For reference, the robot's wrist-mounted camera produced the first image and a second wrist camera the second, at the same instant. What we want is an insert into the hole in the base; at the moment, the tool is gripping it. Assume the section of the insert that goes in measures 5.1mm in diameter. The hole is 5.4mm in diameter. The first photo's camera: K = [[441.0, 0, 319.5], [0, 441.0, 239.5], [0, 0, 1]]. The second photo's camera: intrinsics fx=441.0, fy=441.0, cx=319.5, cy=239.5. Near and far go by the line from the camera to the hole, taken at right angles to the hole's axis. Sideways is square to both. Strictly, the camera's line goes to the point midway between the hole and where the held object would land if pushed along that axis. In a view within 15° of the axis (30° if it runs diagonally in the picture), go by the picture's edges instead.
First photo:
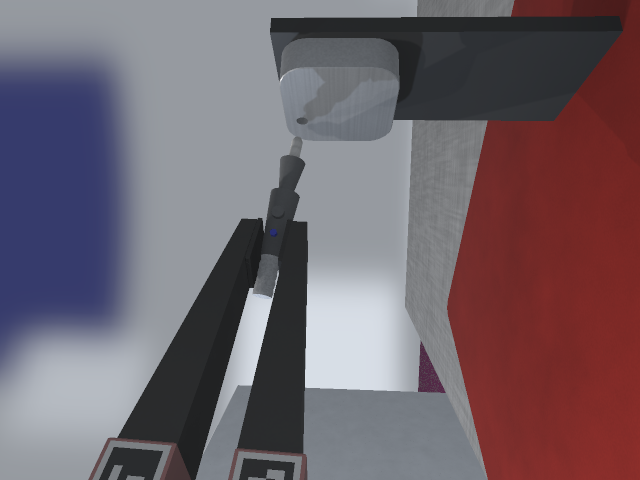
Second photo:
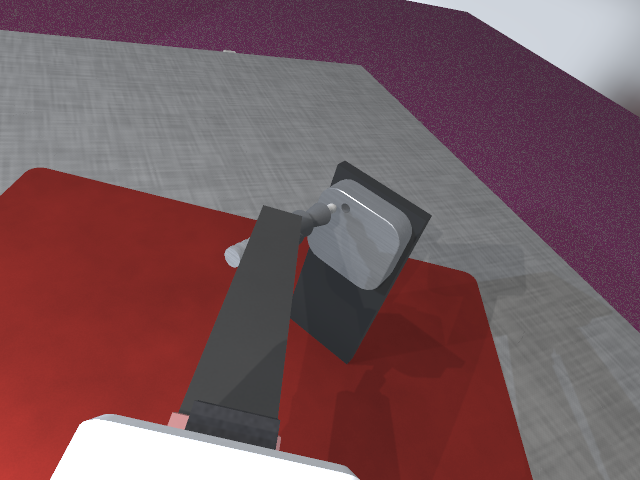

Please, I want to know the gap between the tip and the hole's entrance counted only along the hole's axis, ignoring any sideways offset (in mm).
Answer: 7.1

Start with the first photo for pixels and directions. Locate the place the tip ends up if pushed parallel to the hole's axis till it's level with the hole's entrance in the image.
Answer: [299, 125]

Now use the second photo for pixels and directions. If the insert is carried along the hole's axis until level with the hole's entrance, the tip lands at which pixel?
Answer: [341, 202]

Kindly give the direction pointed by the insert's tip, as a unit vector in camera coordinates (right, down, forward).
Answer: [0.54, -0.31, 0.78]

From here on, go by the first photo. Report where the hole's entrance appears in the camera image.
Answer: [302, 121]

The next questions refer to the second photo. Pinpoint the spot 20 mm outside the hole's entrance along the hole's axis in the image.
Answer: [323, 222]

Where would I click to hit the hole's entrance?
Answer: [345, 208]

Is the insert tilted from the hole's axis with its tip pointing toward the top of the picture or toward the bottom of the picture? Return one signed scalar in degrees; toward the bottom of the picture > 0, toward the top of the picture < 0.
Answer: +3.7

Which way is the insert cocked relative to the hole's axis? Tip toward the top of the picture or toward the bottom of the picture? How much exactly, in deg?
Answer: 3.7° down

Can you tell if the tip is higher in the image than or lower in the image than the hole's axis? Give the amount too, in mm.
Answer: 3.7 mm higher

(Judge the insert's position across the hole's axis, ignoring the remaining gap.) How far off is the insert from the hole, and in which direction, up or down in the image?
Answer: 3.7 mm up

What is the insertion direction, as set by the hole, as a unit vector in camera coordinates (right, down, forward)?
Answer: [0.58, -0.41, 0.70]

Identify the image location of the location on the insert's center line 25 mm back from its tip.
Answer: [307, 220]

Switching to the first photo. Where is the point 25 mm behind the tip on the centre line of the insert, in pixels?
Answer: [287, 185]

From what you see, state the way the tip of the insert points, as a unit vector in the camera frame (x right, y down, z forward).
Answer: [0.18, -0.93, 0.33]

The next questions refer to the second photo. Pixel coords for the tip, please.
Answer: [334, 207]

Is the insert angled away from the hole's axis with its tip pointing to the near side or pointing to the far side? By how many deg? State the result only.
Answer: 7.3° to the far side

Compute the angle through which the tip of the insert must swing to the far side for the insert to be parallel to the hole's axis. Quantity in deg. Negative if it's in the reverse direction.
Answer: -7.3

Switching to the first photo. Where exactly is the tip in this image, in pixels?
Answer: [298, 138]
